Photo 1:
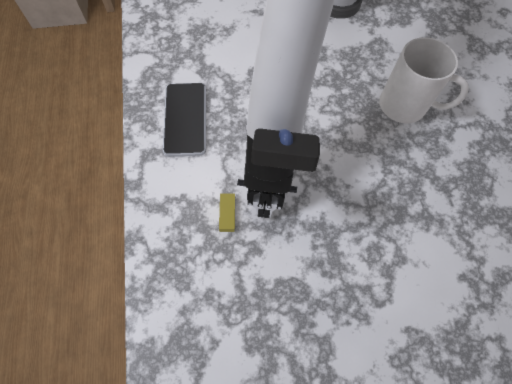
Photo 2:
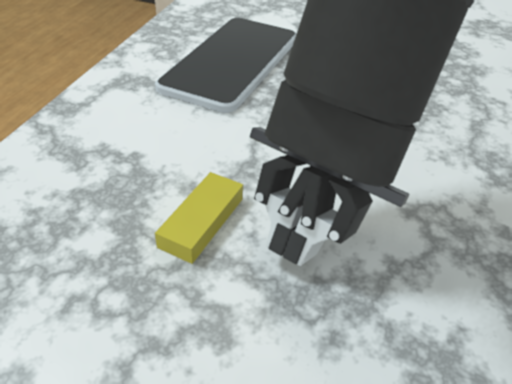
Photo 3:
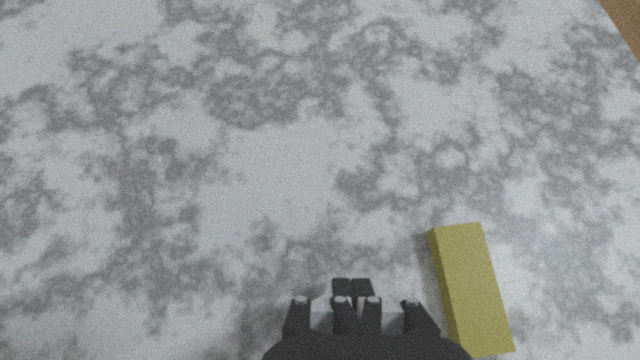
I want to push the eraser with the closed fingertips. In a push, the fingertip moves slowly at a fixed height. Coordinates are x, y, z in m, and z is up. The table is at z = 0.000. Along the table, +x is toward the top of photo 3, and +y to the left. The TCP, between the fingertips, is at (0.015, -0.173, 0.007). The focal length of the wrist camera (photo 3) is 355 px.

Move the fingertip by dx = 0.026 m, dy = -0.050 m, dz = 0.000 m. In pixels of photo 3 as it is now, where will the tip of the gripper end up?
(453, 245)

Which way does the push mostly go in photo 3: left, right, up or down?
right

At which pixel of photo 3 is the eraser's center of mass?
(467, 286)

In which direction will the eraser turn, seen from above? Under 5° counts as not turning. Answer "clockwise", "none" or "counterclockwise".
clockwise
